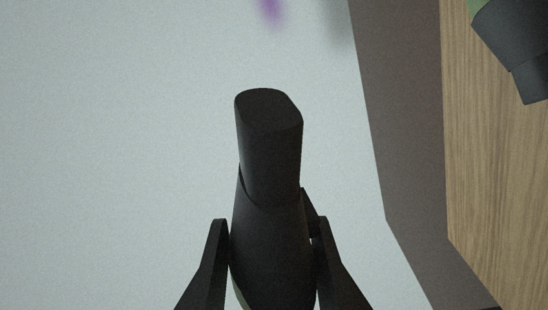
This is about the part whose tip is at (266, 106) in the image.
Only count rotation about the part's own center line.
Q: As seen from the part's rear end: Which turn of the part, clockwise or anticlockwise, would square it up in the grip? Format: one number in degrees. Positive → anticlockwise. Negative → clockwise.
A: 13
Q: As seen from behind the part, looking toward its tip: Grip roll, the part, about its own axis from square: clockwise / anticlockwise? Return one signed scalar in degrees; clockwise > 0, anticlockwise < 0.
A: 13
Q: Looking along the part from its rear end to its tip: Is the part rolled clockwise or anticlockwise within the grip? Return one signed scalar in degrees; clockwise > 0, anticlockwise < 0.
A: 13
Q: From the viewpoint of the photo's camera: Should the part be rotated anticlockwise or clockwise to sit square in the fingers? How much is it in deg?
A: 13 degrees clockwise
